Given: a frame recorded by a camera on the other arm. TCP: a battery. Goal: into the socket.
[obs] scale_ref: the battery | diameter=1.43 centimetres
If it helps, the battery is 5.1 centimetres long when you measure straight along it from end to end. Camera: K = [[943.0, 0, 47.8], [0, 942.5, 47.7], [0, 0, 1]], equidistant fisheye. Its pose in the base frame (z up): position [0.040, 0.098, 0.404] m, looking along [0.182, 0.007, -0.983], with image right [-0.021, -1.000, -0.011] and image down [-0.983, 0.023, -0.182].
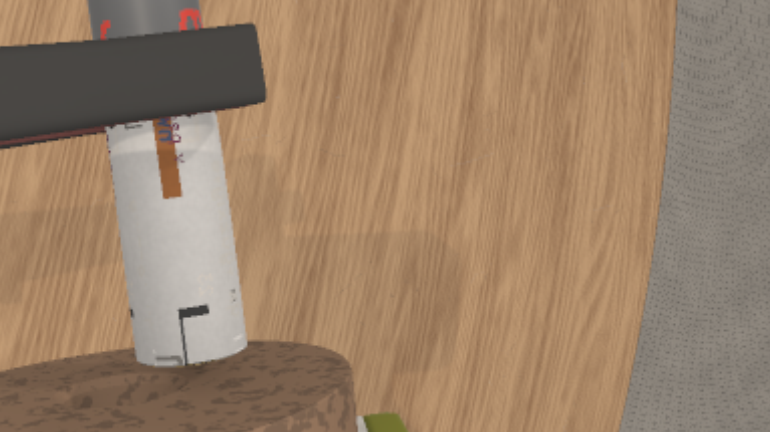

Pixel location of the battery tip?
[192, 354]
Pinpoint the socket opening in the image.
[120, 389]
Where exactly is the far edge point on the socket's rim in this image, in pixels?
[120, 376]
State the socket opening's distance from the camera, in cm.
12.2 cm
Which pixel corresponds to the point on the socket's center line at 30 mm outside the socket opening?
[89, 156]
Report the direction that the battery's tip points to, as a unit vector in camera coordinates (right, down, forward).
[0.13, 0.98, -0.13]
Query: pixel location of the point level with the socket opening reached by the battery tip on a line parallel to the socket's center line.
[194, 375]
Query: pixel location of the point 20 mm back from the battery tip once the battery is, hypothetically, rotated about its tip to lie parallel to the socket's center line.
[172, 201]
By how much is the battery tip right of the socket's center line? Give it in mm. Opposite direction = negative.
9.6
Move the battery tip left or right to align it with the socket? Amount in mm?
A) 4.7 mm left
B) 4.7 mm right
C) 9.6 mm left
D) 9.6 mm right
C
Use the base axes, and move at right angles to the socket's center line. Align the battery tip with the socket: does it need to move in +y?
yes
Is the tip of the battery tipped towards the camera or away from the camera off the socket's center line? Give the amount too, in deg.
1 degree away
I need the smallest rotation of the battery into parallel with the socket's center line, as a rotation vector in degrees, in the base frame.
[0, 1, 0]
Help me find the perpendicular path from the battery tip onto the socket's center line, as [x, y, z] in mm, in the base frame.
[-1.1, 9.7, 1.3]
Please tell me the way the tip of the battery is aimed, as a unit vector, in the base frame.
[-0.99, -0.11, -0.05]
